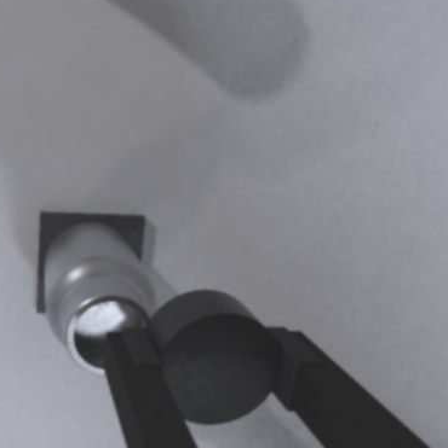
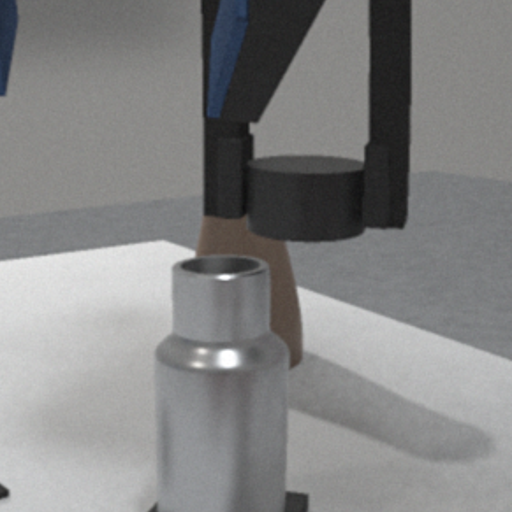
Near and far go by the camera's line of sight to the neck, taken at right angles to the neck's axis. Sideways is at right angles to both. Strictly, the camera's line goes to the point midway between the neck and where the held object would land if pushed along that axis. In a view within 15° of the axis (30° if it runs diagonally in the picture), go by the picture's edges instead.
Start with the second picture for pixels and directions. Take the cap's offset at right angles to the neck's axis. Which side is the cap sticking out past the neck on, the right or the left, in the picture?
right
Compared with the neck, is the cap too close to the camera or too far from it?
Too close
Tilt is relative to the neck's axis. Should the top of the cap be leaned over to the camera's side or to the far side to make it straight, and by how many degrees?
To the far side, 2.3 degrees.
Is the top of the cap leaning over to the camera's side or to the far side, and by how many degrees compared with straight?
To the camera's side, 2.3 degrees.
